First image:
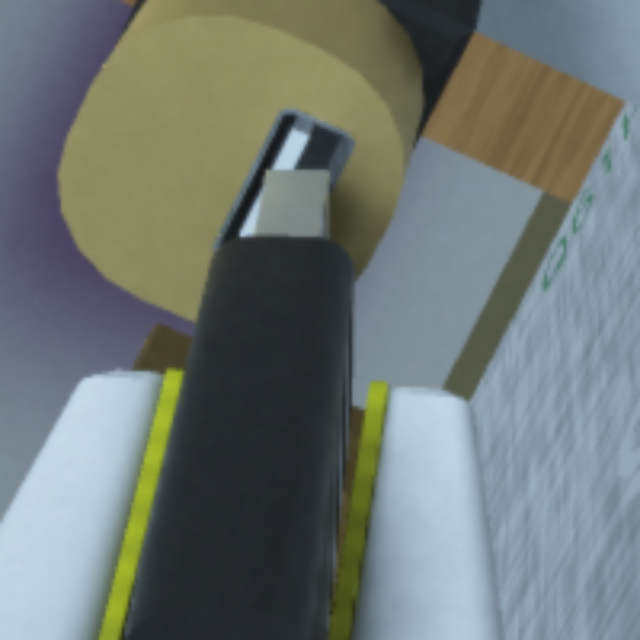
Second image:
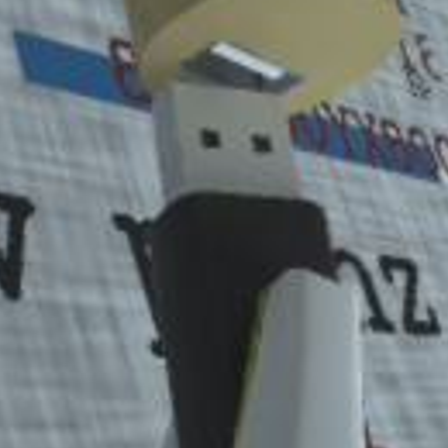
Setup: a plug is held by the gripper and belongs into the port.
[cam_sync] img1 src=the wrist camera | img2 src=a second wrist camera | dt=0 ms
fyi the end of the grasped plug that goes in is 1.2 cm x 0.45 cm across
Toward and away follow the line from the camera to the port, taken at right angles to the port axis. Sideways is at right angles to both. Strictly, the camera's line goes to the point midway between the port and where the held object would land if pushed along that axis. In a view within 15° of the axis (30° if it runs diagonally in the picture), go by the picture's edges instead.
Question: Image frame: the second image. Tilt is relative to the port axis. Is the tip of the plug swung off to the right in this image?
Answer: Yes.

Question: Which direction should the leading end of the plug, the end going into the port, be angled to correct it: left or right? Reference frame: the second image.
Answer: left

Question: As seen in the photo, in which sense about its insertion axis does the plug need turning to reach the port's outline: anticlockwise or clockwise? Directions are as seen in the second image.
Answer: clockwise

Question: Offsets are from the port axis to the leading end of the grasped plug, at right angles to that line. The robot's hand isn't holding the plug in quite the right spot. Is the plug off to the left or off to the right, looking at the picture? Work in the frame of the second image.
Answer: It's off to the left.

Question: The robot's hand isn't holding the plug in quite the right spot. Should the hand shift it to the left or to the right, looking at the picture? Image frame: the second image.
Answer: It should shift it to the right.

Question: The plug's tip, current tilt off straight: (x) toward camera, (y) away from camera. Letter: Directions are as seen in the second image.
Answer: x

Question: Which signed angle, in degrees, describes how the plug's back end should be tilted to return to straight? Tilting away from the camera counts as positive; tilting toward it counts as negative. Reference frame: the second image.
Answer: -2°
